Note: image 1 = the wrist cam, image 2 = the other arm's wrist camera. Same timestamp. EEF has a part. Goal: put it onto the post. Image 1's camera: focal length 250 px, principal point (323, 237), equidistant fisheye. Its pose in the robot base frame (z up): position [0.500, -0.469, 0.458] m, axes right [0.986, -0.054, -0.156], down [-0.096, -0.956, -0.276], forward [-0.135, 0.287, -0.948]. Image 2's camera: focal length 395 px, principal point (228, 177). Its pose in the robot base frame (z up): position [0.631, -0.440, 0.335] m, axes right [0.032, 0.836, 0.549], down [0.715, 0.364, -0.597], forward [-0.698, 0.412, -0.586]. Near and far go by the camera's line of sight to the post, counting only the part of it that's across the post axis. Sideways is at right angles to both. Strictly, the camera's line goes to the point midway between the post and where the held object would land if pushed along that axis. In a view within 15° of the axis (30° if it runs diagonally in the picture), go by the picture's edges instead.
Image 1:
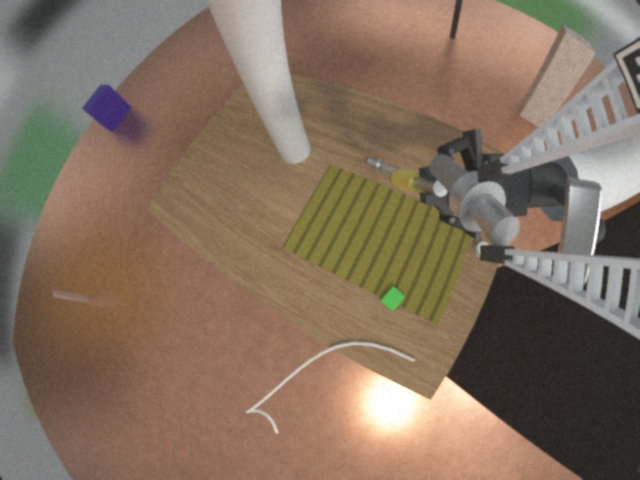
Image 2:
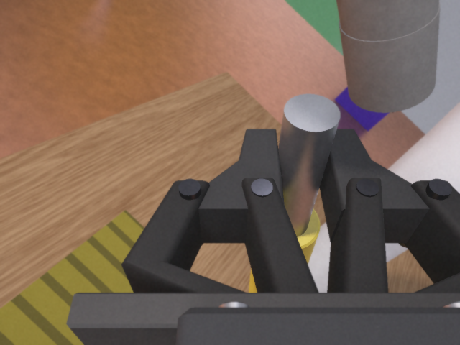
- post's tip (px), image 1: (440, 188)
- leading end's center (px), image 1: (440, 165)
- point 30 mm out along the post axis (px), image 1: (462, 193)
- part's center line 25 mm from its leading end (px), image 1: (456, 180)
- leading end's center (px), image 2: (390, 86)
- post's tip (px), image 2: (312, 111)
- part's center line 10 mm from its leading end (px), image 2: (388, 44)
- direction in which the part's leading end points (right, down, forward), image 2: [0.32, 0.62, 0.71]
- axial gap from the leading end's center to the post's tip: 5.1 mm
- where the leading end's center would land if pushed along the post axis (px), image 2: (382, 104)
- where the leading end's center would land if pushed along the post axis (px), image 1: (437, 165)
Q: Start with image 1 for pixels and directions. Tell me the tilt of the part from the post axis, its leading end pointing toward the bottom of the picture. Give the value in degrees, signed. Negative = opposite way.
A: -19
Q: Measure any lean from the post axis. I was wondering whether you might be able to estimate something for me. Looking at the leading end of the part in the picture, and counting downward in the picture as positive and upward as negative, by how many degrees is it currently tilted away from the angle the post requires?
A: -19°
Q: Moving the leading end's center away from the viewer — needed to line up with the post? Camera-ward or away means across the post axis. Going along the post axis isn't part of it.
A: yes
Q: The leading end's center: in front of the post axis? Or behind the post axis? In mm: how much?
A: 4.8 mm in front
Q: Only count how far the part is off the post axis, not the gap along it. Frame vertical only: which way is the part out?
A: Toward the top
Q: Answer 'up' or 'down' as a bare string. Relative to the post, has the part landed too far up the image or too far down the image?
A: up
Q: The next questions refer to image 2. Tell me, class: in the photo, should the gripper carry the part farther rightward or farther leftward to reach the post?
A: It should carry it farther leftward.
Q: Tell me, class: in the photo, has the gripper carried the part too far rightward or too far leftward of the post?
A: It has carried it too far rightward.
